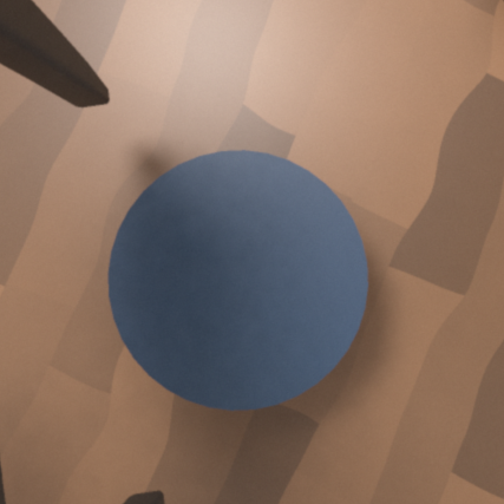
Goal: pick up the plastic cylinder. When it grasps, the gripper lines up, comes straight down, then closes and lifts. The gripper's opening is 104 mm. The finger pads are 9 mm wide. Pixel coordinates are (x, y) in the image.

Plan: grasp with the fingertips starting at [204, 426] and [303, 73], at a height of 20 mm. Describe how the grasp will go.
It's held firmly, and lifts cleanly.
